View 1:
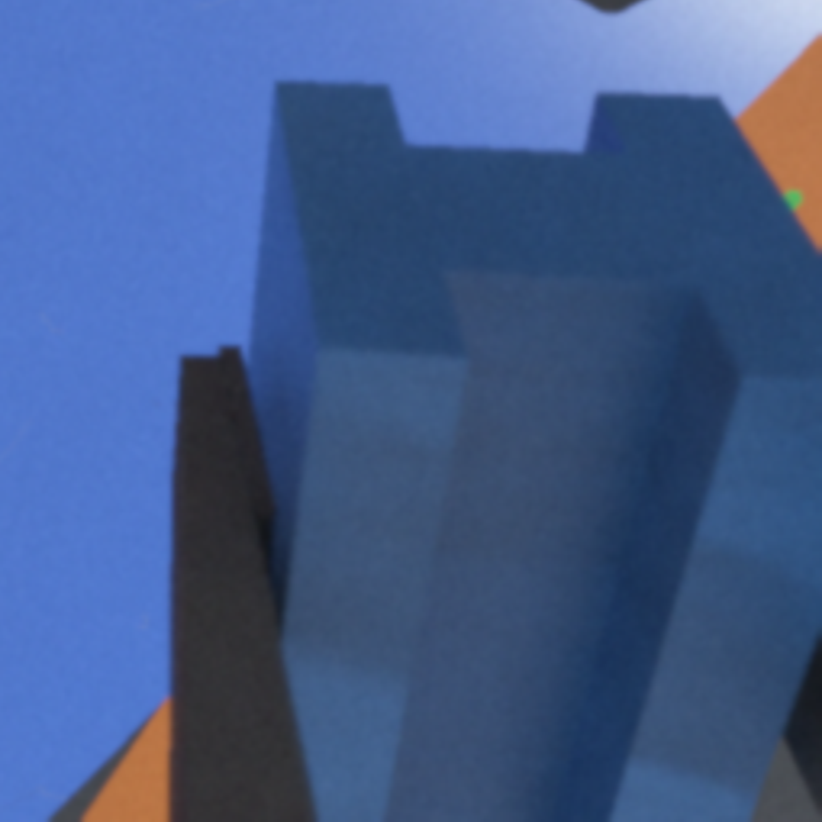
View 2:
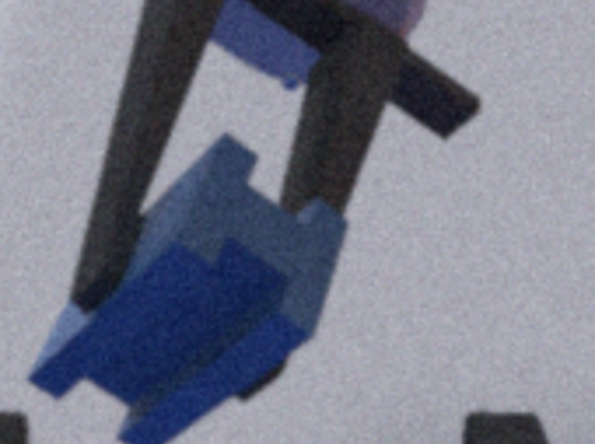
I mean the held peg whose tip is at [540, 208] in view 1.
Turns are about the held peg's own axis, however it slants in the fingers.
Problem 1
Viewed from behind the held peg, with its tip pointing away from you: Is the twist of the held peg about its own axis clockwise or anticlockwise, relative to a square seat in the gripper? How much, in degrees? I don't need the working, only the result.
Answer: Anticlockwise, 4.4 deg

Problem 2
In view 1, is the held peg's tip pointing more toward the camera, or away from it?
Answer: Toward
